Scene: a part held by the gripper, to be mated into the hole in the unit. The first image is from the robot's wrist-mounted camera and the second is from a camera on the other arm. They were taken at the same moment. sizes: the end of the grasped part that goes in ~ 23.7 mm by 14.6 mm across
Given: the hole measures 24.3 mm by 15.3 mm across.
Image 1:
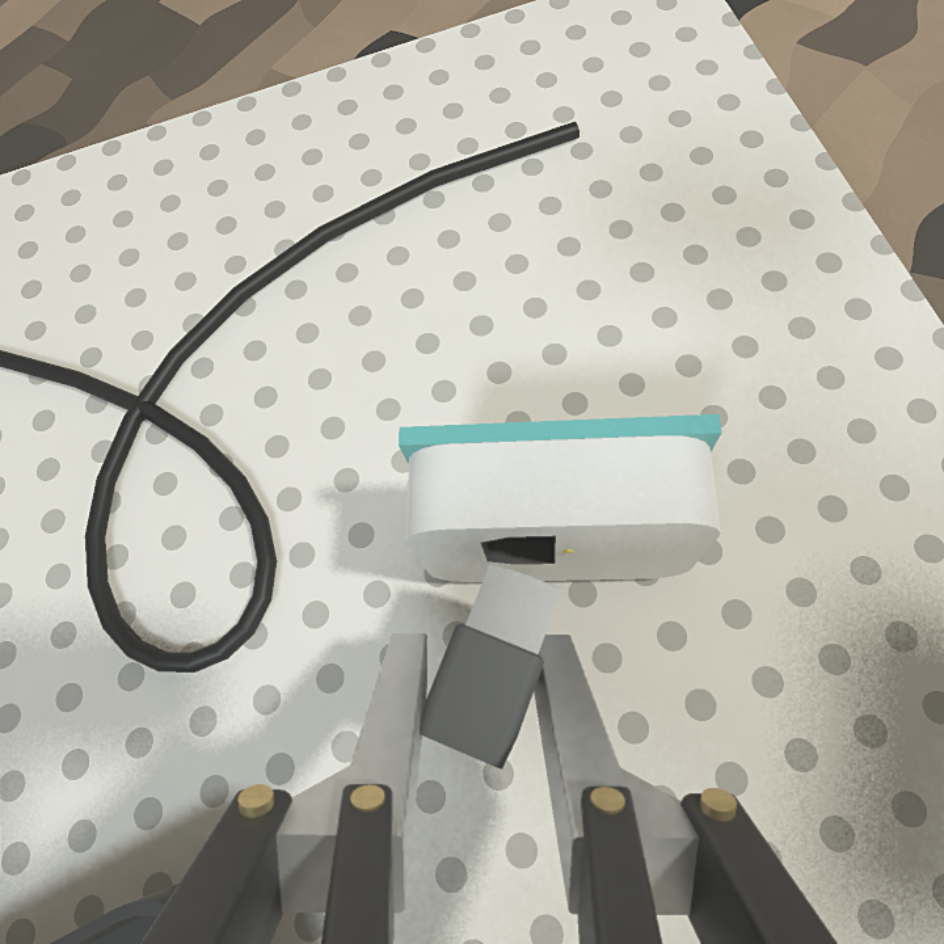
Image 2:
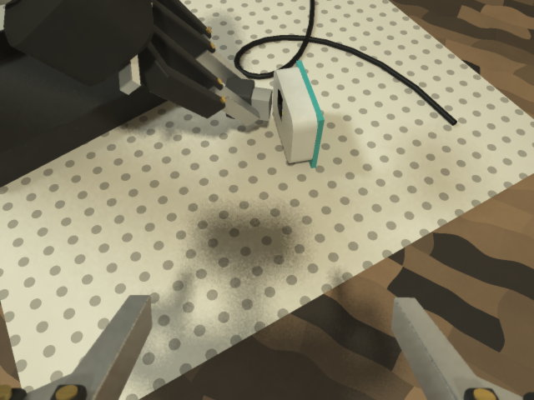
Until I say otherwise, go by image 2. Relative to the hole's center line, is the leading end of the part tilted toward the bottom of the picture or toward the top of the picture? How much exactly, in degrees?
16° down
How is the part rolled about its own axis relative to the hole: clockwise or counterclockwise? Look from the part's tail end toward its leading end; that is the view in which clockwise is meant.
Clockwise
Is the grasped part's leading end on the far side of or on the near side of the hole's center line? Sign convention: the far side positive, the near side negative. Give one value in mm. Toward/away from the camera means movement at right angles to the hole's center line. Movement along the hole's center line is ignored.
-1.4
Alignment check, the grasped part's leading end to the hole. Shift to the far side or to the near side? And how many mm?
1.4 mm to the far side
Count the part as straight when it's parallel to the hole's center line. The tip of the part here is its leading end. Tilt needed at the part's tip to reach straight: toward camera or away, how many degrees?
Away, 15°
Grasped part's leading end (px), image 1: [521, 584]
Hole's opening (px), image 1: [519, 551]
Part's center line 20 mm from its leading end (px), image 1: [486, 677]
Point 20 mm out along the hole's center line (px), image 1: [521, 647]
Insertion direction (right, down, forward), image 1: [0.00, -0.94, 0.35]
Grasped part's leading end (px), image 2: [270, 103]
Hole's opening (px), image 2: [279, 103]
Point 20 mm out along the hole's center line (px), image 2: [254, 107]
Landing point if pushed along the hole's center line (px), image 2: [280, 102]
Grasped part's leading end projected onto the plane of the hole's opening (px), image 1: [520, 549]
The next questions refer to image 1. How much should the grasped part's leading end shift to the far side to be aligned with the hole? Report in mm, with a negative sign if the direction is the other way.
1.6
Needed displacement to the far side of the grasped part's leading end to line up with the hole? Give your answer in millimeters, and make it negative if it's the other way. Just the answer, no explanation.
1.6
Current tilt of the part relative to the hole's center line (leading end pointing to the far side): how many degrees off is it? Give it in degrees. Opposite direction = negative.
0
